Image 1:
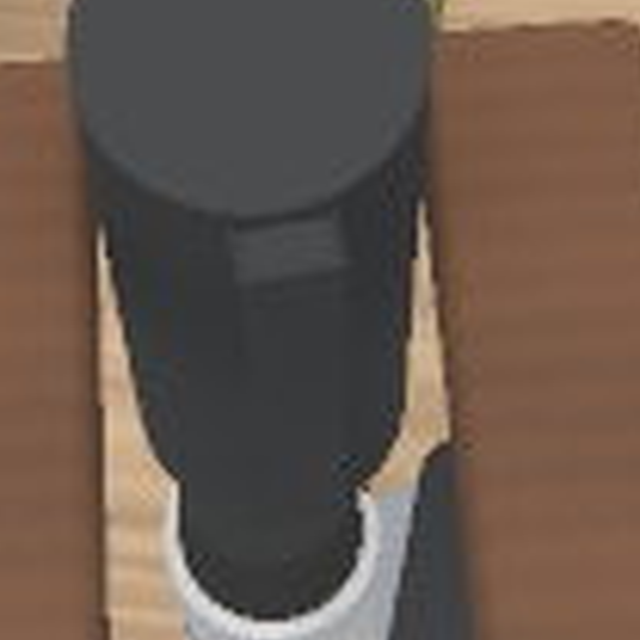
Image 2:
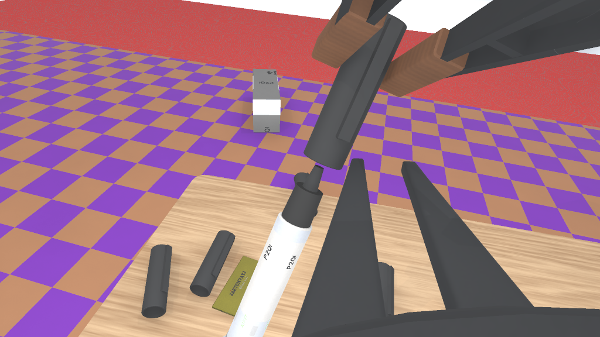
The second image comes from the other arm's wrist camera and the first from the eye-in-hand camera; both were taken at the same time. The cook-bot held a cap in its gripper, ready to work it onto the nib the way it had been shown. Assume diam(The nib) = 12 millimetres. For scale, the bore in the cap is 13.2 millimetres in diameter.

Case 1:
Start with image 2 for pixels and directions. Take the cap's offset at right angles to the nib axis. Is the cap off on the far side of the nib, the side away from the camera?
Yes

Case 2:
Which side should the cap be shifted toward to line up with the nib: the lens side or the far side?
the lens side

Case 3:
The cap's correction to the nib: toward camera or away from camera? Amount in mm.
Toward camera, 2.2 mm.
